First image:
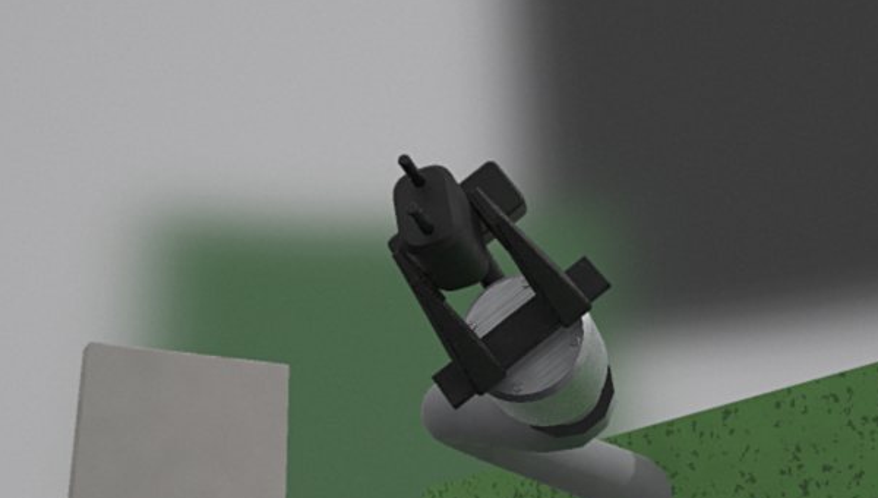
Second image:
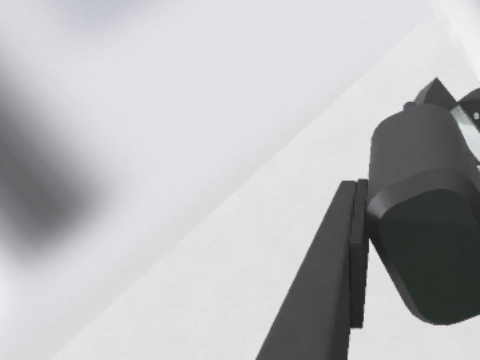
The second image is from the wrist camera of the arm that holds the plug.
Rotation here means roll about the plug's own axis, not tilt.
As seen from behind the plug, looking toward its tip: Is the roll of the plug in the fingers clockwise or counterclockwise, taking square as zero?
counterclockwise
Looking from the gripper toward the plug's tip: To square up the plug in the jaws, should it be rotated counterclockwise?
no
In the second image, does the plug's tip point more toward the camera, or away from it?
away
